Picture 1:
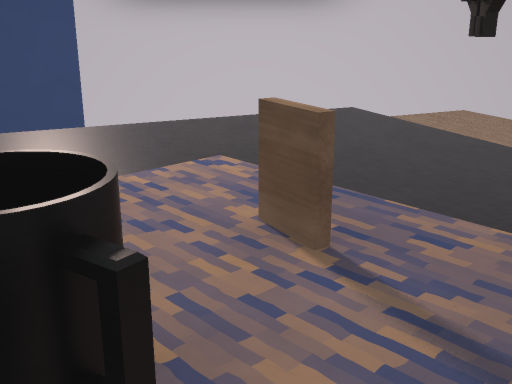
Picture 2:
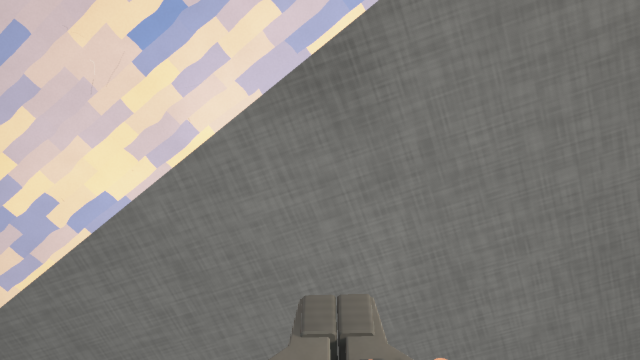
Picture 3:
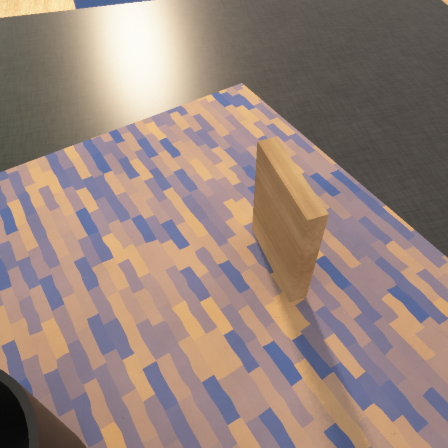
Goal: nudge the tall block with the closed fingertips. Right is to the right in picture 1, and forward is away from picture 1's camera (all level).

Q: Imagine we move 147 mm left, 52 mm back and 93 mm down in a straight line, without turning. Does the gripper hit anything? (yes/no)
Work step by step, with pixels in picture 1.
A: Path of the gripper's tip: (481, 36) to (283, 178)
Height above the table: 129 mm to 36 mm
After 150 mm, a finger hits the tall block at (322, 108).
Answer: yes
